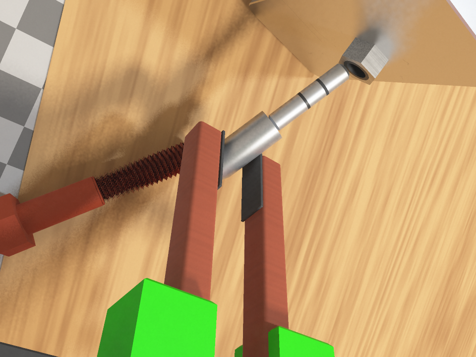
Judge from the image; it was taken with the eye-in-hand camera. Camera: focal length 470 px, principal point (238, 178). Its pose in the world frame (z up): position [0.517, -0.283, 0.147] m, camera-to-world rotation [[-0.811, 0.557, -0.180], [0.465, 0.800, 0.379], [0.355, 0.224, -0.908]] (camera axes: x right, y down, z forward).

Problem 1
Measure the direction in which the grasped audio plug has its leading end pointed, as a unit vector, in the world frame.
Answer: [-0.97, -0.13, 0.21]

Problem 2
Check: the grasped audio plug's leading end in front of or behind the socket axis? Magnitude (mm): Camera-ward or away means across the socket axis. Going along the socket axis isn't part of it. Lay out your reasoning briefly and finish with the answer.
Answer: Leading end at (345, 69), socket at (356, 70)
Gap along the axis ≈ 0.8 mm
Pushed straight in, it lands at (346, 67)
Its miss has a component of 3.2 px away from the viewer
Scale that way ≈ 1.13 px/mm
Offset = 3.2 / 1.13 = 2.8 mm
Final answer: Behind, 2.8 mm

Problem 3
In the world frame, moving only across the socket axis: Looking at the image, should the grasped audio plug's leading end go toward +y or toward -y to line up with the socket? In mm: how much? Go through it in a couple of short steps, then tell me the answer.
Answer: Move to the right ≈ 3.0 mm, along [-0.31, 0.83, 0.47]
Move away from the viewer ≈ -2.8 mm, along [-0.16, 0.44, -0.88]
y: 3.0 × 0.83 + -2.8 × 0.44 = 1.3 mm
Final answer: +y, 1.3 mm

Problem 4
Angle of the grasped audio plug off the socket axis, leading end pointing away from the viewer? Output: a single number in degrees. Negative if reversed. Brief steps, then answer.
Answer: If it were straight, the grasped audio plug would be seen about 70° from end-on
It's seen about 76° from end-on
Its tail end leans 76 - 70 = 6° away from the viewer, so its leading end points toward the viewer
Final answer: -6

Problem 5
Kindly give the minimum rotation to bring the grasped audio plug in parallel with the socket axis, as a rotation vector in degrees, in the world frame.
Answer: [4, -11, 13]

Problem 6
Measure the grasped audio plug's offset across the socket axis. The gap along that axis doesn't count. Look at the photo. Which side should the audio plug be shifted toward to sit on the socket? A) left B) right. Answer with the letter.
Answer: B

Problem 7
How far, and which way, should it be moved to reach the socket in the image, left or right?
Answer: 3.0 mm right

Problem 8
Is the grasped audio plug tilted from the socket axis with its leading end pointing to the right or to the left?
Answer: Right

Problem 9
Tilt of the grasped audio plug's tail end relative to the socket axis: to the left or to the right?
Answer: Left
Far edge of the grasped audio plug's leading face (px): (344, 71)
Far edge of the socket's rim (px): (353, 73)
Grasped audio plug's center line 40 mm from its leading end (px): (248, 142)
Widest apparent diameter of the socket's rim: 22 px
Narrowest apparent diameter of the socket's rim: 8 px
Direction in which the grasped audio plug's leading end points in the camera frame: [0.80, -0.59, -0.06]
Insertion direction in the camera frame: [0.60, -0.80, 0.04]
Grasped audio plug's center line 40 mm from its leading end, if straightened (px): (273, 166)
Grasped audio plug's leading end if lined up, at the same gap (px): (354, 72)
